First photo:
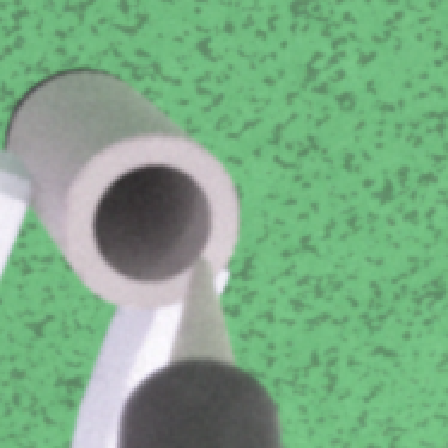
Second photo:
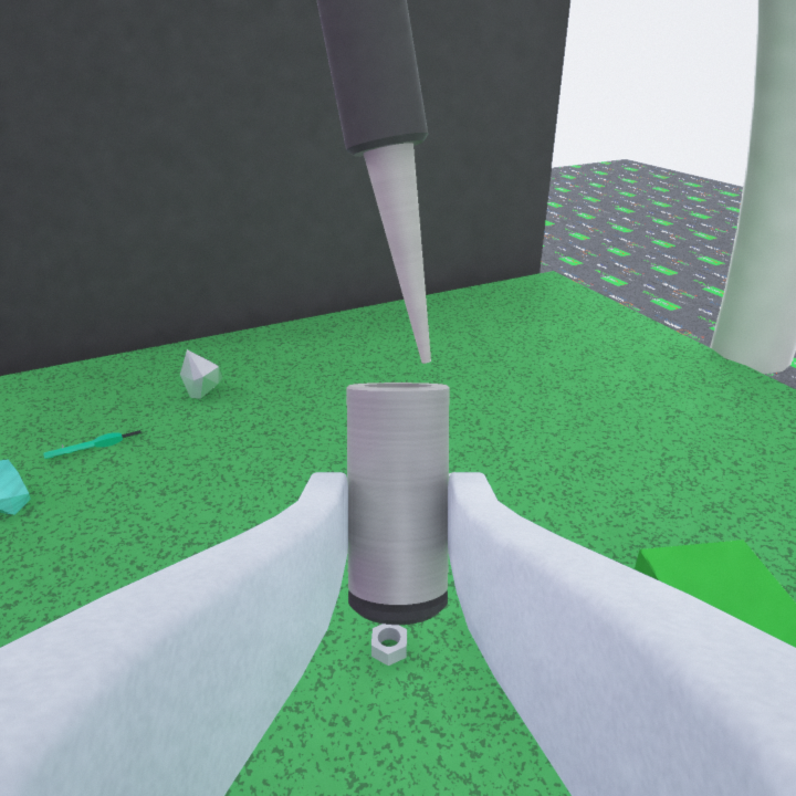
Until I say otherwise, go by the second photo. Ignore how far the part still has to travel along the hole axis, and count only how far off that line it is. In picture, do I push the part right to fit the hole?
No
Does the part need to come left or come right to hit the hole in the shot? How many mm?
Left, 5.2 mm
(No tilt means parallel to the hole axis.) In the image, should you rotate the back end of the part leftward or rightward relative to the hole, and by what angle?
Rightward, 10.4°
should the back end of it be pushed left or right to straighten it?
right
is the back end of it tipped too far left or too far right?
left
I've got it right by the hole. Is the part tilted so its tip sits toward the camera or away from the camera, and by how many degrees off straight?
Tip away from the camera, 11.9°
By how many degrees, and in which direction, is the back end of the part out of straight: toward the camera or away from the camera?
11.9°, toward the camera
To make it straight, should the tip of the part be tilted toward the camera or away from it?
The tip should be tilted 11.9° toward the camera.
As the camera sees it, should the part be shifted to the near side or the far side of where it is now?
the far side
